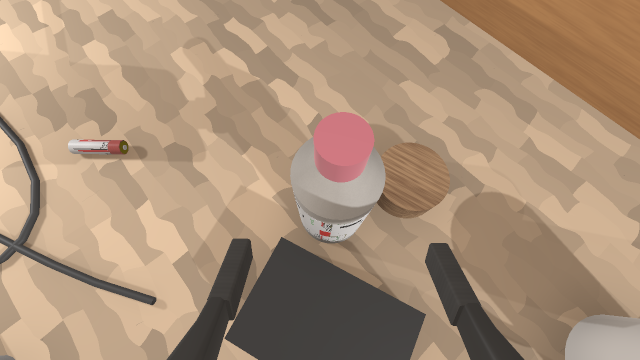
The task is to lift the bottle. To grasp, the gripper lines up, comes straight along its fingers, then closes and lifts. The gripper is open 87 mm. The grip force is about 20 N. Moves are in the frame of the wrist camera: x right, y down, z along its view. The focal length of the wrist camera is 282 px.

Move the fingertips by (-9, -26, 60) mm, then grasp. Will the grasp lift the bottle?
Yes.

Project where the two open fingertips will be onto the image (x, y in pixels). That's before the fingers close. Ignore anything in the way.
(259, 191) and (381, 194)

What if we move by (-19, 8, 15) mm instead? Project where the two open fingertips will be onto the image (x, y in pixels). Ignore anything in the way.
(224, 255) and (381, 258)

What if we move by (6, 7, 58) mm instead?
(279, 237) and (403, 240)

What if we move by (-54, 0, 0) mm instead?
(143, 248) and (317, 252)

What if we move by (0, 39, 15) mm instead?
(258, 312) and (416, 316)

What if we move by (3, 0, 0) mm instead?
(258, 248) and (433, 252)

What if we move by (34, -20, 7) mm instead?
(319, 207) and (485, 211)

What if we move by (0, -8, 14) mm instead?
(258, 228) and (417, 231)
